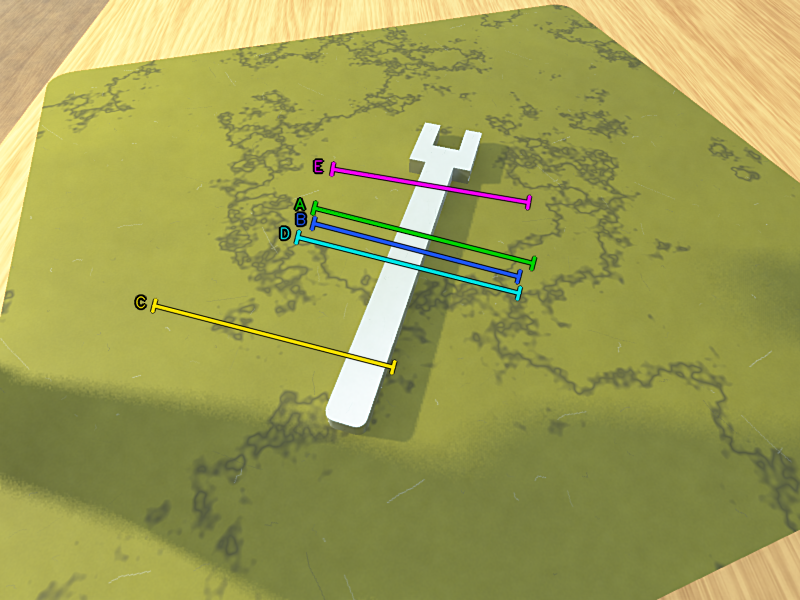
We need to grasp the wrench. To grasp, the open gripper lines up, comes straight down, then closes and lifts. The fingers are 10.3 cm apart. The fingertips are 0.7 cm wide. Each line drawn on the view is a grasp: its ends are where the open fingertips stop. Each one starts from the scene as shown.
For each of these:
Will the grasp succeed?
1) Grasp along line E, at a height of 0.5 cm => Yes
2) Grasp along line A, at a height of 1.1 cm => No
